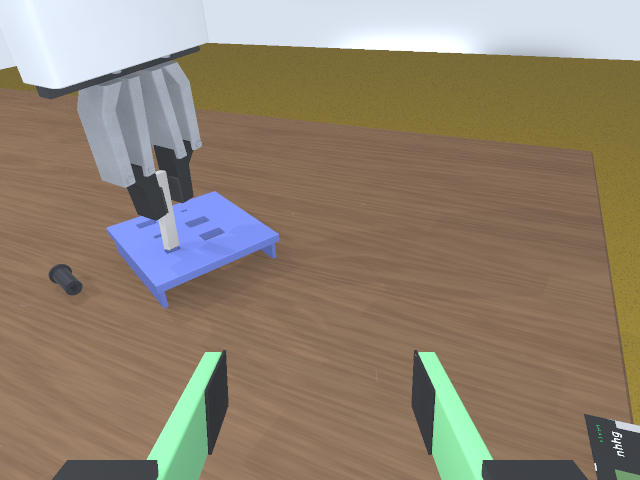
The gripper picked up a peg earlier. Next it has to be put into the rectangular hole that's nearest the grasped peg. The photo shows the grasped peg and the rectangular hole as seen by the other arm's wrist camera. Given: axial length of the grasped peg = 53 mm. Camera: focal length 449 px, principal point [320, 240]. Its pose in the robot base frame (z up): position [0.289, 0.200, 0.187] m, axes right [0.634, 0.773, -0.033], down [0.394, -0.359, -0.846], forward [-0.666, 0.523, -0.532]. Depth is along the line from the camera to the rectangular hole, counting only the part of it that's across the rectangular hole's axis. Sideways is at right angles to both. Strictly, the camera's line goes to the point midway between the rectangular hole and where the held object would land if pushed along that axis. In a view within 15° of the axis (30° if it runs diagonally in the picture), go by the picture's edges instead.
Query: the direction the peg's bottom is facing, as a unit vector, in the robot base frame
[0.13, -0.09, -0.99]

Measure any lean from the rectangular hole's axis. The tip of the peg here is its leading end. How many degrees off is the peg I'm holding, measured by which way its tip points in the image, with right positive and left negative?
-3°

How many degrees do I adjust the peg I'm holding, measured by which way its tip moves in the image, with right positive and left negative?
3°

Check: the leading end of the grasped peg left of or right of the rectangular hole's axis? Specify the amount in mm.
0 mm

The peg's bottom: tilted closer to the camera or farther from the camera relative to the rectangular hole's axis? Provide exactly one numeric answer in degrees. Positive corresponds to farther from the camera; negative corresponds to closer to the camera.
-8

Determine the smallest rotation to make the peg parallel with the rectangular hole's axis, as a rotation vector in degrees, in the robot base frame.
[5, 7, 0]

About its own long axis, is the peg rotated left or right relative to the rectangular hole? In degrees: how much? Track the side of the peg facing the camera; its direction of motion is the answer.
Can't tell exactly from this view: somewhere between 1° left and 32° right. I'd look again from closer, or from another side.

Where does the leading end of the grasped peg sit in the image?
[172, 247]

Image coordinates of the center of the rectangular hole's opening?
[172, 249]

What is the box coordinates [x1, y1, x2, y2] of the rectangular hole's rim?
[163, 245, 180, 253]

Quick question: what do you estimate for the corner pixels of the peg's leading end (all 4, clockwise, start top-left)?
[165, 249], [174, 244], [178, 245], [169, 250]

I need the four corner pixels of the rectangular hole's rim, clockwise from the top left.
[163, 250], [177, 245], [180, 248], [167, 253]

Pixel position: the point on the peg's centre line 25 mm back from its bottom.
[165, 213]

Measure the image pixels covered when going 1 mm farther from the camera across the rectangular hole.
0.7

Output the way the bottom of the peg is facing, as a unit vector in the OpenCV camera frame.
[0.05, 0.92, 0.39]

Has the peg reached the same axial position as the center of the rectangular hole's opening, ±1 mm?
Yes

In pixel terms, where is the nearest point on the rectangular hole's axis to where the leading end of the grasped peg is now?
[172, 248]

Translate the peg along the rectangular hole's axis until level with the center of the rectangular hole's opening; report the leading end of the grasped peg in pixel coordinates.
[172, 248]
